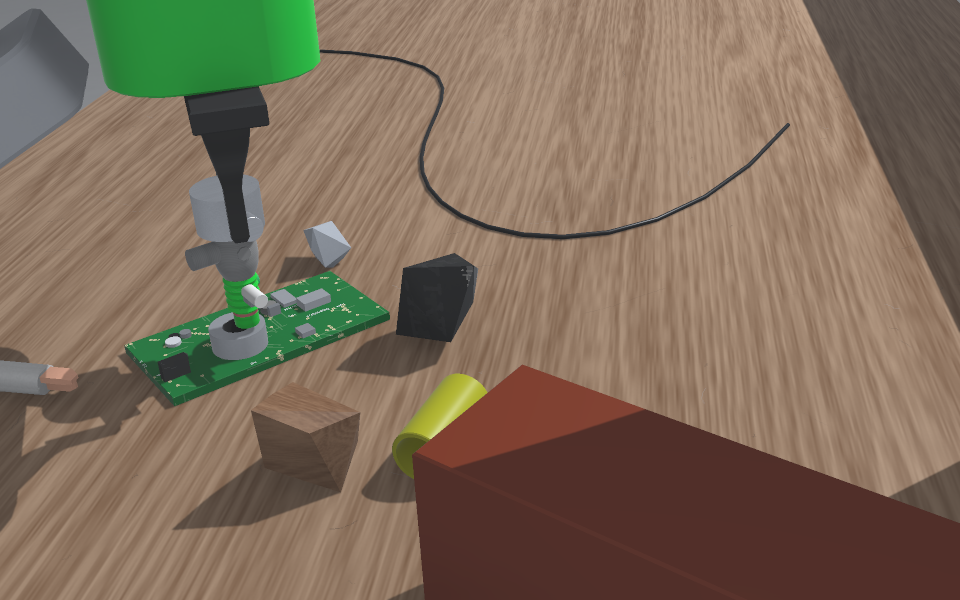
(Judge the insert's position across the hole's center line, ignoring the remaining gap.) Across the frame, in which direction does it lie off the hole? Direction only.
right
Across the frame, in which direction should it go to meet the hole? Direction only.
left
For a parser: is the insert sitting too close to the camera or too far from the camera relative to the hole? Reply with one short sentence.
It is too close to the camera.
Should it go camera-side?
No.
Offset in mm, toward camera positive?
4 mm
